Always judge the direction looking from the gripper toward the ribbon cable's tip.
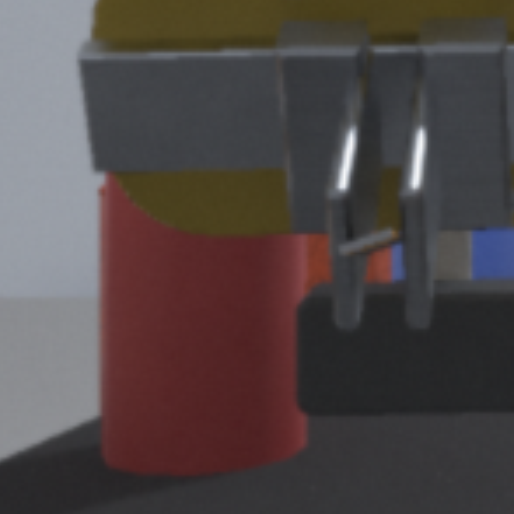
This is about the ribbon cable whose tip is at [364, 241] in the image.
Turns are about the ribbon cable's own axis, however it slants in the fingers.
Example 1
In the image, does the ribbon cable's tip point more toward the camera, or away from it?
Toward
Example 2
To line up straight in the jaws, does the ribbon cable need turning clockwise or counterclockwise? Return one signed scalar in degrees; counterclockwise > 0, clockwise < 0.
18
